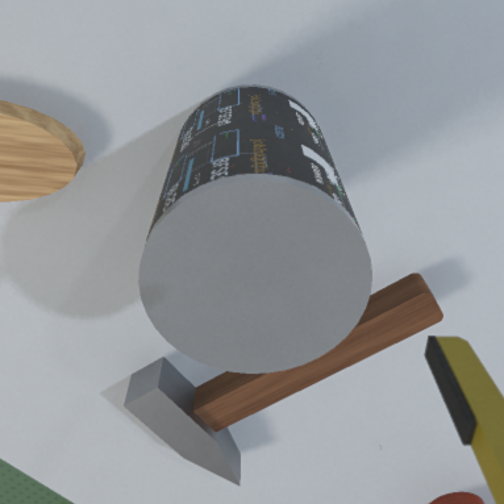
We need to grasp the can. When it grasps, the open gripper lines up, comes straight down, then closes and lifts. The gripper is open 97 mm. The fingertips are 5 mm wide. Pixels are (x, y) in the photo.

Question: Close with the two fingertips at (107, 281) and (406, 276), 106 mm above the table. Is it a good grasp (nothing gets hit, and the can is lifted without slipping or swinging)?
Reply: Yes
